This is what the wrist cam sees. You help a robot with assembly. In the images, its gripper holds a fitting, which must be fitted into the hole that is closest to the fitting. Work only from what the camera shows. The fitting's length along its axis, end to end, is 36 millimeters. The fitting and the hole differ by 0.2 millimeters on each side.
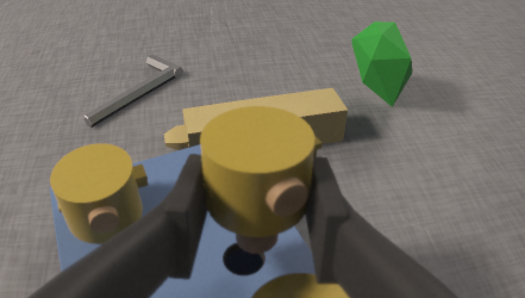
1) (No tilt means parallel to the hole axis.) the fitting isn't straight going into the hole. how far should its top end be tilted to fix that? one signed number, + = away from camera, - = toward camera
-4°
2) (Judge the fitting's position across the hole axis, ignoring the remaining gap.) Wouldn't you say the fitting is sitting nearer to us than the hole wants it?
Yes
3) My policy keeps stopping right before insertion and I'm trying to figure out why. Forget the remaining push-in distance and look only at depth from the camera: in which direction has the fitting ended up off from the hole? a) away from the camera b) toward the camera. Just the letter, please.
b
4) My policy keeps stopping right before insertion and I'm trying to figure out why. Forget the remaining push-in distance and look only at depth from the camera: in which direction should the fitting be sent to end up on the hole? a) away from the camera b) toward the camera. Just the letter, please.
a
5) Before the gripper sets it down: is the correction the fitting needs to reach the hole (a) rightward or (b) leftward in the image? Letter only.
b
